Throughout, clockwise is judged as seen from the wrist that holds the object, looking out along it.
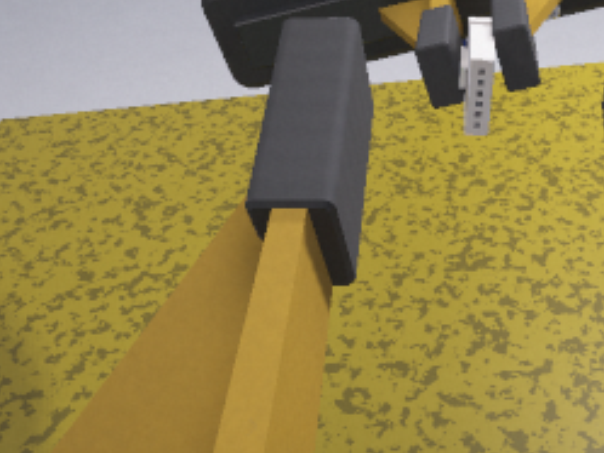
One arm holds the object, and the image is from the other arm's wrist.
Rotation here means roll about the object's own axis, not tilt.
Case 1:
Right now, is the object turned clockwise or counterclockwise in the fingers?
counterclockwise
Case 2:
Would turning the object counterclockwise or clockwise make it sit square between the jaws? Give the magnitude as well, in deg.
19 degrees clockwise
